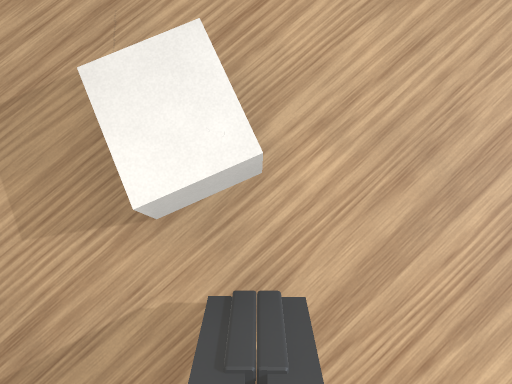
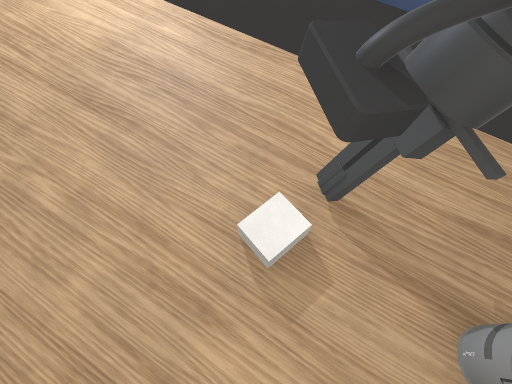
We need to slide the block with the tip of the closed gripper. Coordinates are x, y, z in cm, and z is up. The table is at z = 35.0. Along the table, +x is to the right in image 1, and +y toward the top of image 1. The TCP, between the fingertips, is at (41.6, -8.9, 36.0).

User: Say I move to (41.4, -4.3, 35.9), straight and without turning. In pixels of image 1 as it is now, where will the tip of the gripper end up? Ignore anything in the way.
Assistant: (250, 170)

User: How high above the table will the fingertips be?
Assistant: 0.9 cm

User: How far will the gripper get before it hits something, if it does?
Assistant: About 3.4 cm

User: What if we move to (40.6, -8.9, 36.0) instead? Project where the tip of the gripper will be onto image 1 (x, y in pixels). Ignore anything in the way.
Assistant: (223, 312)
